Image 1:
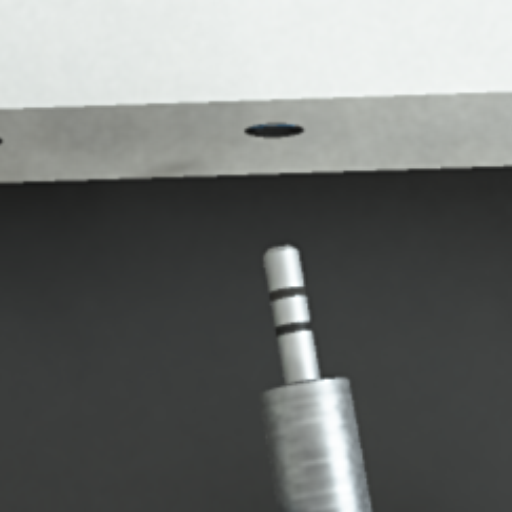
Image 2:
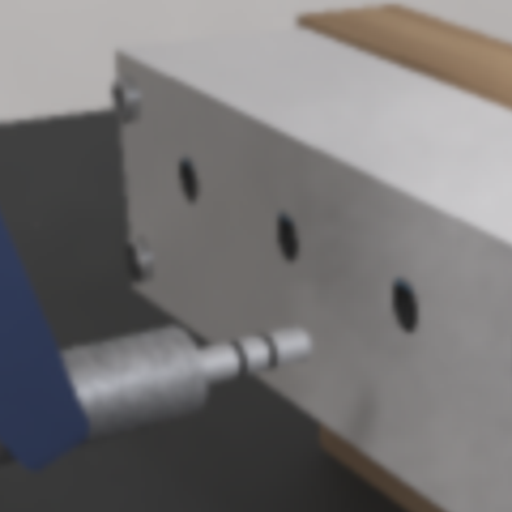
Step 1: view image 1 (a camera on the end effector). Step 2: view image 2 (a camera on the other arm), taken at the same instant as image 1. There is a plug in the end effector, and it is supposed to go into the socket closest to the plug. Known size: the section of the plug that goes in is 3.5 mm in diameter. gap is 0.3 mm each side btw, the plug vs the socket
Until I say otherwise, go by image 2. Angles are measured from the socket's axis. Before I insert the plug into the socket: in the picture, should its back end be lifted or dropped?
Lifted
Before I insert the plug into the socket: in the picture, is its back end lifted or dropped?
Dropped
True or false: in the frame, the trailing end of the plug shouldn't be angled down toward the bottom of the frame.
True
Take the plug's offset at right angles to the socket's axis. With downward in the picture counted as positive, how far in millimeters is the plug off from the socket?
+2 mm
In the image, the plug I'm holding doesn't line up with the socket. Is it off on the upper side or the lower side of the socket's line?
lower
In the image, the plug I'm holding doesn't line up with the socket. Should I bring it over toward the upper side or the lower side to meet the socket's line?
upper
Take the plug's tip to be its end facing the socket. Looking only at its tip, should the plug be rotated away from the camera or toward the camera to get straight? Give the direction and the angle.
Toward the camera, 8°
